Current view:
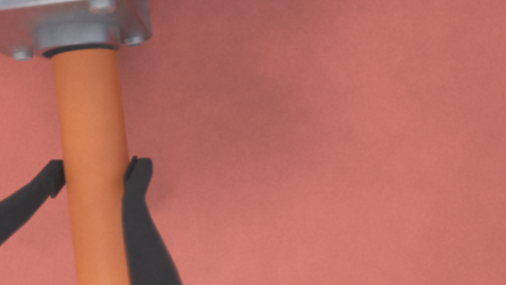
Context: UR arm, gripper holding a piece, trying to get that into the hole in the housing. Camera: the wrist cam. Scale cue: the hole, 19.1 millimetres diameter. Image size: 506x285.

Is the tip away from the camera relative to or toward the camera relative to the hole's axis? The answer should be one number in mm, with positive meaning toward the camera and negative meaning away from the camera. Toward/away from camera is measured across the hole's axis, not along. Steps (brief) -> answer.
Tip at [84, 55], hole at [78, 51]
Gap along the axis ≈ 1.3 mm
Pushed straight in, it lands at [83, 50]
Its miss has a component of 0.7 px toward the camera
Scale that way ≈ 0.69 px/mm
Offset = 0.7 / 0.69 = 1.0 mm
=> 1.0

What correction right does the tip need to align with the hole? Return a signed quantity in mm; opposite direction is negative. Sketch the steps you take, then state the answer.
Tip at [84, 55], hole at [78, 51]
Gap along the axis ≈ 1.3 mm
Pushed straight in, it lands at [83, 50]
Its miss has a component of 5.6 px right
Scale that way ≈ 3.81 px/mm
Offset = 5.6 / 3.81 = 1.5 mm
=> -1.5
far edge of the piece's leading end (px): [84, 60]
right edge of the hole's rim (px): [113, 48]
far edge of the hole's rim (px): [79, 58]
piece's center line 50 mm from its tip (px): [106, 243]
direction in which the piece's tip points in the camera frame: [-0.13, -0.99, 0.06]
